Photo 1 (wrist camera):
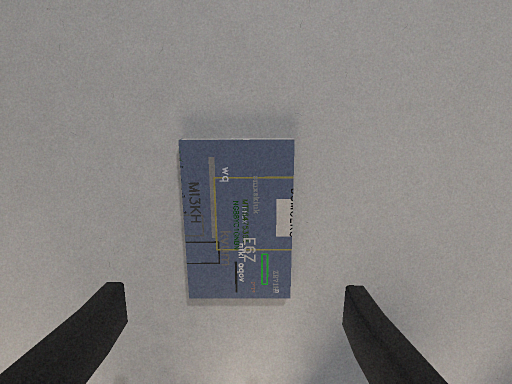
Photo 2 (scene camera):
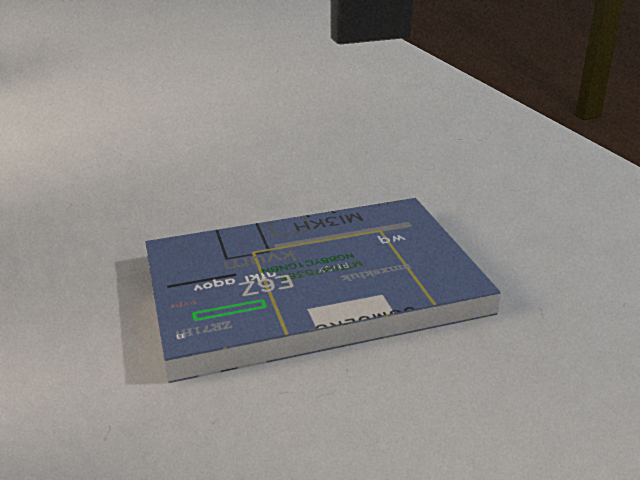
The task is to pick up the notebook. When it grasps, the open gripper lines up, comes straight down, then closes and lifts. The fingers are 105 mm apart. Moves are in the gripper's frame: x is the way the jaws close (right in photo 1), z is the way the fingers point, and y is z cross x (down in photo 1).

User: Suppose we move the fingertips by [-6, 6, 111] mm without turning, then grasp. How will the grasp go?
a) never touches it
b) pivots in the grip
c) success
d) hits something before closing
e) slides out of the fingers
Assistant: a
